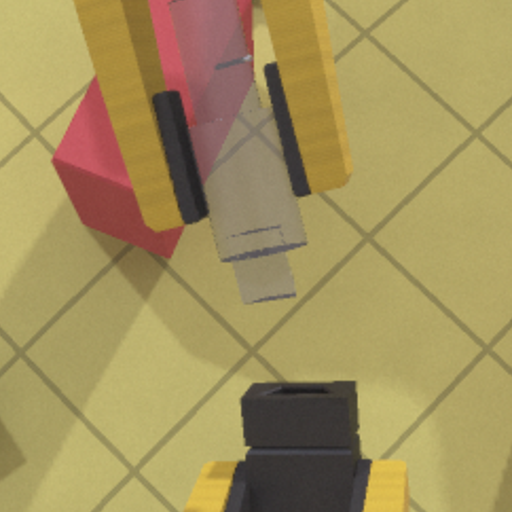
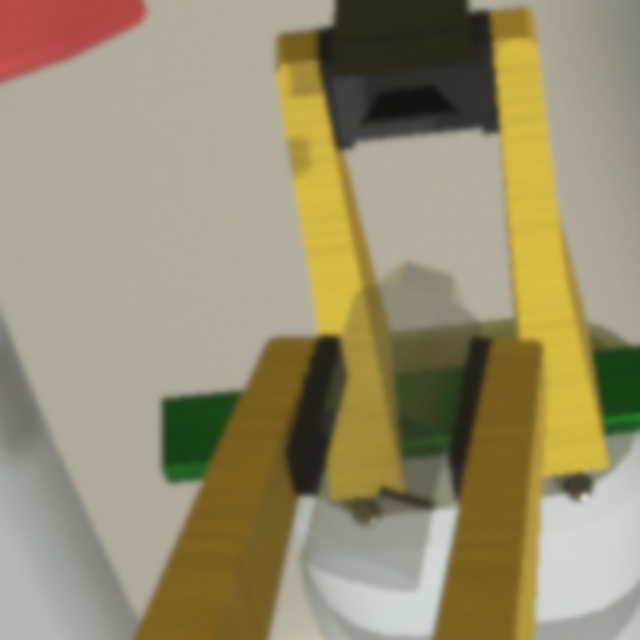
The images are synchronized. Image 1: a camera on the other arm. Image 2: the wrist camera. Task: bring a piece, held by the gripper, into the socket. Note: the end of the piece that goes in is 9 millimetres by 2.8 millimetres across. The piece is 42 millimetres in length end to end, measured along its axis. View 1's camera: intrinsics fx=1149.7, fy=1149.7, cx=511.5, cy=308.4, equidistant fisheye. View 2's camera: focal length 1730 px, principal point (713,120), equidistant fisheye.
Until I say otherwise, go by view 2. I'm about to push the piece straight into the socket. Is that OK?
No. Swing the piece's tail end 11° right, pivoting on its tip. Turn it 21° counterclockwise, as seen from its tail end. Shift the piece 0.8 mm left and 11.6 mm closer to the camera. Then slide it straight in.
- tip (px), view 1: (275,297)
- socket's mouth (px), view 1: (299,389)
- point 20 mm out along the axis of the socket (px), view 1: (289,255)
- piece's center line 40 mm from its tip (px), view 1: (202,5)
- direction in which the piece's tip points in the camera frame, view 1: [0.22, 0.95, 0.22]
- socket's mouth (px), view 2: (408,104)
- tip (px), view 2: (426,277)
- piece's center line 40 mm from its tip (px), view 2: (364,557)
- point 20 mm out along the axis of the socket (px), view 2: (414,208)
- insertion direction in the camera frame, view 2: [-0.18, -0.53, 0.83]
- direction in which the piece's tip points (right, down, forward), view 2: [0.01, -0.55, 0.83]
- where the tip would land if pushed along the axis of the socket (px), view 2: (420,190)
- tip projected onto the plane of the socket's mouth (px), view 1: (284,414)
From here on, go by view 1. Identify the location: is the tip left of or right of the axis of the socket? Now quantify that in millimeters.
left, 2.4 mm
